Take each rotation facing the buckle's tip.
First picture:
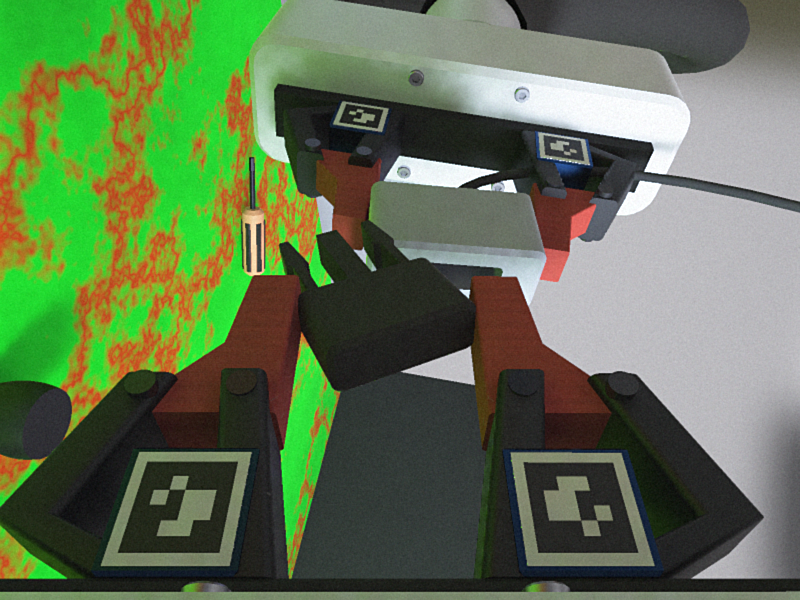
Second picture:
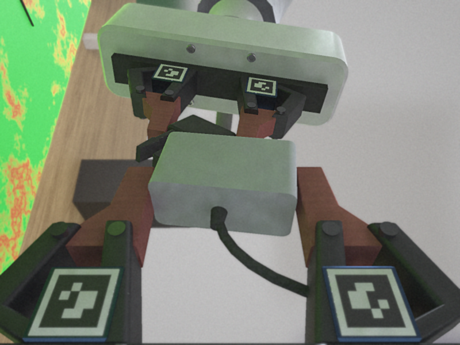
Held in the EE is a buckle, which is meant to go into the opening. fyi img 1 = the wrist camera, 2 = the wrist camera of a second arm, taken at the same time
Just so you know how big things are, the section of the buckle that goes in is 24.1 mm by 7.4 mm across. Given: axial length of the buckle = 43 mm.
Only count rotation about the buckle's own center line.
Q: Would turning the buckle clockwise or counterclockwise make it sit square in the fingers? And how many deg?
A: counterclockwise, 5 degrees
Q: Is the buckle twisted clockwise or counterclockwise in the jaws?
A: clockwise
